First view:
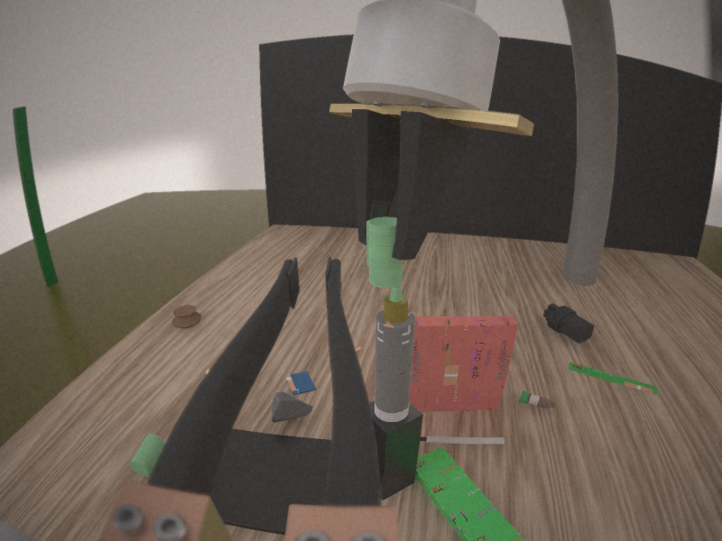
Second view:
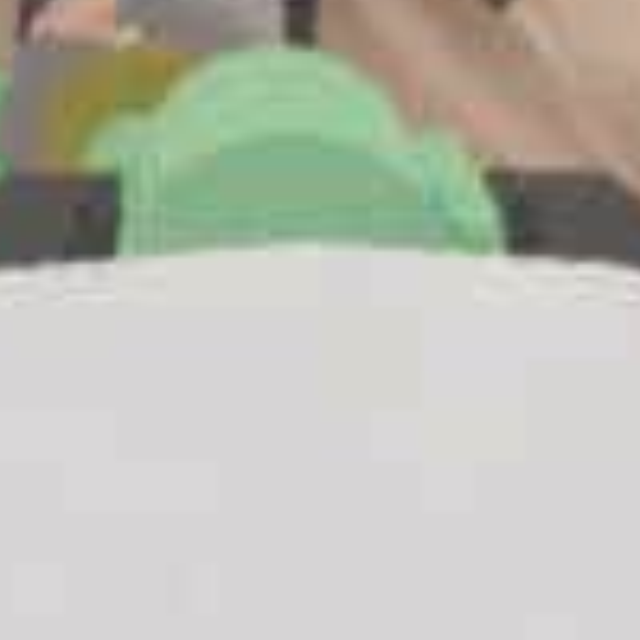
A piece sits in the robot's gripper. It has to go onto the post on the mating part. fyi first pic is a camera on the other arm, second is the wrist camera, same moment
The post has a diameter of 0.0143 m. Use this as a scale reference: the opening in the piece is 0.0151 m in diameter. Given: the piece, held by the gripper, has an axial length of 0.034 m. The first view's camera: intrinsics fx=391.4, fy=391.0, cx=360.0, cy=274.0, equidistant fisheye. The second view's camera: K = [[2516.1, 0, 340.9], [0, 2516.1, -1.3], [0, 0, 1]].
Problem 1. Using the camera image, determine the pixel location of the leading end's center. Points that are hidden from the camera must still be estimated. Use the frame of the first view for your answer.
[385, 281]
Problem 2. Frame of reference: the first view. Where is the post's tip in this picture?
[396, 286]
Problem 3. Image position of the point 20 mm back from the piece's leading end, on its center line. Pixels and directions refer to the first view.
[386, 246]
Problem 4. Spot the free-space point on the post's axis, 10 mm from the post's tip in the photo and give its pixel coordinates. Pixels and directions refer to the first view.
[397, 269]
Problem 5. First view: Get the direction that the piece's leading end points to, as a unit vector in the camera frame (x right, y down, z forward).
[0.01, 0.92, 0.40]
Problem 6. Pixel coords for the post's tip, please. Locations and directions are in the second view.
[136, 188]
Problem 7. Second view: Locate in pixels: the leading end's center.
[274, 187]
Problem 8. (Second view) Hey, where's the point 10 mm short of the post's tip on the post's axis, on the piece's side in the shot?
[131, 219]
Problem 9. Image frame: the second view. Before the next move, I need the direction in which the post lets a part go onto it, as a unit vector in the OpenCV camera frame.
[-0.05, -0.11, 0.99]
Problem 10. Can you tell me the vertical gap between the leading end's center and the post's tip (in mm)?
0.2
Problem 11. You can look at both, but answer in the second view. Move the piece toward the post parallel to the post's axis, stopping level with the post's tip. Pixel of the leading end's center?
[274, 186]
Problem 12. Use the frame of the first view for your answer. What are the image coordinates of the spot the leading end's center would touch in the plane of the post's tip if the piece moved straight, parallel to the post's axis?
[385, 281]
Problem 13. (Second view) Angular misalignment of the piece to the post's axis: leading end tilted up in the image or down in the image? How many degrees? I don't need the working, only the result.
0.0 degrees
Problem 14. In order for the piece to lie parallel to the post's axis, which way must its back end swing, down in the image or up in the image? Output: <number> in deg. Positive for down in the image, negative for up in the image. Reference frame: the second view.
0.0
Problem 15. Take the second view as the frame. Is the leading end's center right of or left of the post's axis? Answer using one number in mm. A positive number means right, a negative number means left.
8.7
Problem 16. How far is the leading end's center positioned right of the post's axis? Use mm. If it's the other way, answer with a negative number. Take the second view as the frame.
8.7
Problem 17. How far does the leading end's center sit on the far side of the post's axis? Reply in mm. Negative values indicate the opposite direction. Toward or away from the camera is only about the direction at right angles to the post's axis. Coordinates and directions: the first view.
6.3
